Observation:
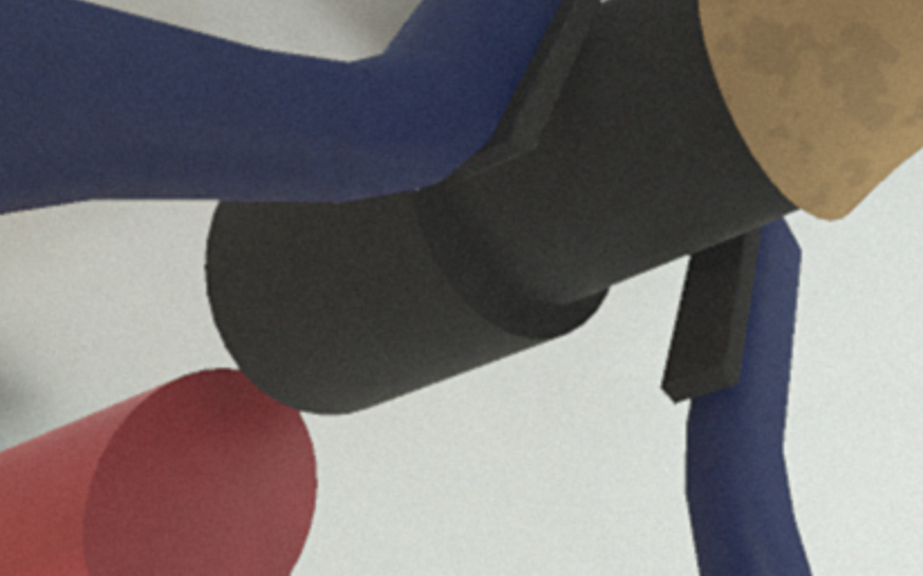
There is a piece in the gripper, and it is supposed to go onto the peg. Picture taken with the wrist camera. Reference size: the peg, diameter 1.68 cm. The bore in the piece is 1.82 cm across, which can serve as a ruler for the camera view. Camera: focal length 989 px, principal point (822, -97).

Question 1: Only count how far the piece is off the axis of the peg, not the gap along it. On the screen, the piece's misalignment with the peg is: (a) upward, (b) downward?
(a) upward
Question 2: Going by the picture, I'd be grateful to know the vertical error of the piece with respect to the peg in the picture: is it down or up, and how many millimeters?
Up, 12 mm
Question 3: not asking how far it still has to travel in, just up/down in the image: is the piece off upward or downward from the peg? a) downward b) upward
b
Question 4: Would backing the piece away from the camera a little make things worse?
Yes
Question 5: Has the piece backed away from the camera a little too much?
Yes
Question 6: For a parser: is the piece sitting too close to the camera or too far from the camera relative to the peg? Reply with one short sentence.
It is too far from the camera.
